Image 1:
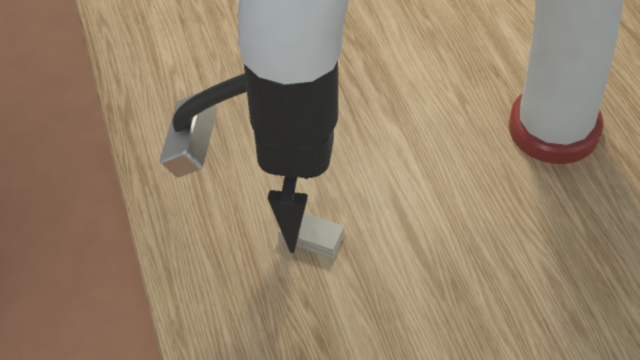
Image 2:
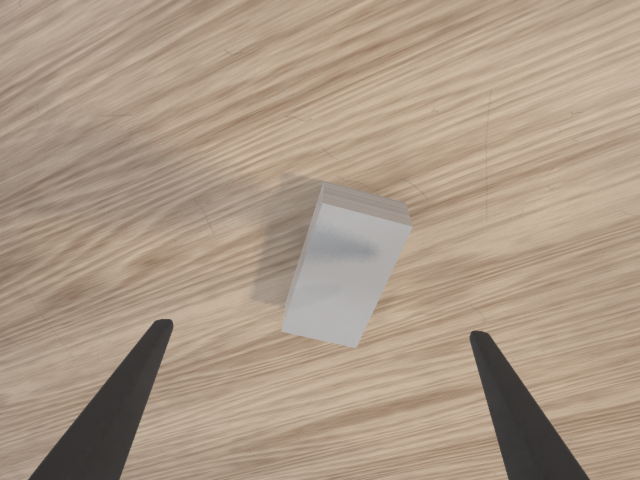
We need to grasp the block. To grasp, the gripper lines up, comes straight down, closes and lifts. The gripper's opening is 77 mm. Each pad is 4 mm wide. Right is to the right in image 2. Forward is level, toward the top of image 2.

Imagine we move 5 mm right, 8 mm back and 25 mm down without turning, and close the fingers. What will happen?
The fingers miss it, and close on air.

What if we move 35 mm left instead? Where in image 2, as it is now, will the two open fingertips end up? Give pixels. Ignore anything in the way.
[39, 321] and [332, 332]

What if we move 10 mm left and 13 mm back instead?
[145, 358] and [423, 369]

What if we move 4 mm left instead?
[157, 323] and [453, 334]

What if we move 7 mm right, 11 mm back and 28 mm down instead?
[227, 288] and [463, 296]

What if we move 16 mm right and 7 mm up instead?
[226, 345] and [542, 358]

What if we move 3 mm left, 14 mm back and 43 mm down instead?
[208, 268] and [421, 276]

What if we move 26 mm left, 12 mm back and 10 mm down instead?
[103, 326] and [364, 336]
